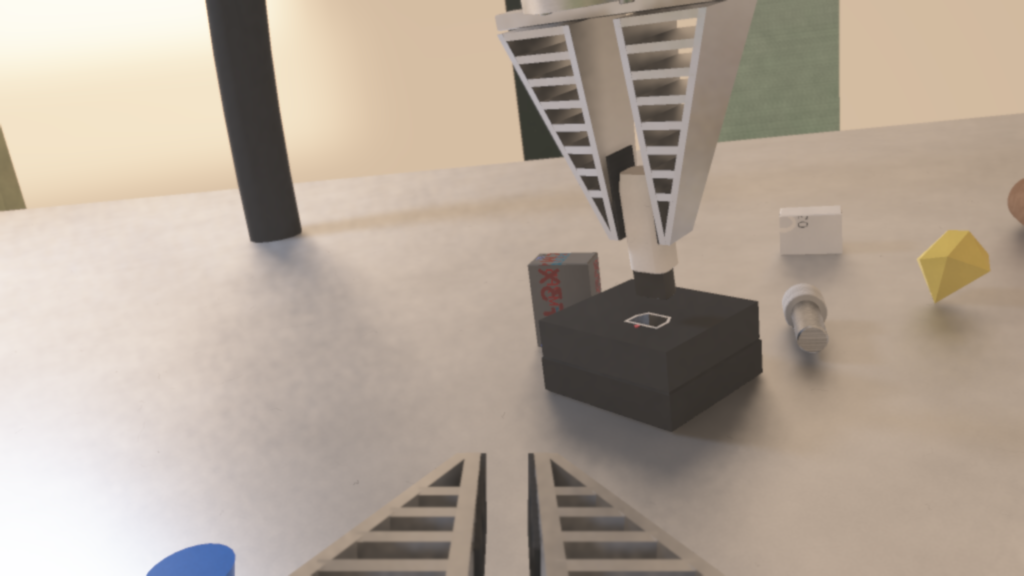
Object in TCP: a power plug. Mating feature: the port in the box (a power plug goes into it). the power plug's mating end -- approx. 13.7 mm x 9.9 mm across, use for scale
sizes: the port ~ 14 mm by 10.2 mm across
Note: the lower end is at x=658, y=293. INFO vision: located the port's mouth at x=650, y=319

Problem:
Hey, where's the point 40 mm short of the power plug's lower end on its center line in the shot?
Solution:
x=644, y=194
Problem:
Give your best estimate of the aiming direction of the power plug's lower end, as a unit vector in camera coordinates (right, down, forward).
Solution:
[0.19, 0.91, 0.36]
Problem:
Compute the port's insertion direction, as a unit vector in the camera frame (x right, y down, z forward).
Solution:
[0.12, 0.94, 0.30]
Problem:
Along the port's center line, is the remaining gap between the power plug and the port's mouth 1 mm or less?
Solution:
no
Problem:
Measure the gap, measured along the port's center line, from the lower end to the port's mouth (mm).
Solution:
11 mm
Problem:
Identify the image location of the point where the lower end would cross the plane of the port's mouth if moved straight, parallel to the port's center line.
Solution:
x=660, y=318
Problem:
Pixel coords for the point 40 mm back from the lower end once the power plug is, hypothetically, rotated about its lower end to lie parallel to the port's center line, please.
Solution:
x=650, y=191
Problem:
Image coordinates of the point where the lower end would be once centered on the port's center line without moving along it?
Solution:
x=648, y=294
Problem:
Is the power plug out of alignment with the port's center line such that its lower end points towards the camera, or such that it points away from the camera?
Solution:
away
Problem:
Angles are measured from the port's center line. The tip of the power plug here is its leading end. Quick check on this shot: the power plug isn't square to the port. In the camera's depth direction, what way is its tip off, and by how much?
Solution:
Away from the camera, 4°
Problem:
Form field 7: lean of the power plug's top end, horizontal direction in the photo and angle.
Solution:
Left, 3°
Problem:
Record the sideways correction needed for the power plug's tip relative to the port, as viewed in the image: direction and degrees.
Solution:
Left, 3°
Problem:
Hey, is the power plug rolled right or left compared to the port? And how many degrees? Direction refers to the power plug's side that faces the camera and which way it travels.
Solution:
right, 4°
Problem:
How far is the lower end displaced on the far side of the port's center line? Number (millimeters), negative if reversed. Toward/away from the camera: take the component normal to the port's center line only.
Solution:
1
